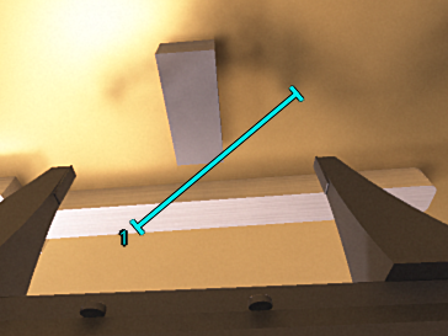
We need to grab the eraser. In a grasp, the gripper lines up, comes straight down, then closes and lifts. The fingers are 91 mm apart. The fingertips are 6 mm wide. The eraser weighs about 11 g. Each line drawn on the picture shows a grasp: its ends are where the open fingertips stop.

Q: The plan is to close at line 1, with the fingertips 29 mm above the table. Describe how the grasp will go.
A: The fingers miss it, and close on air.
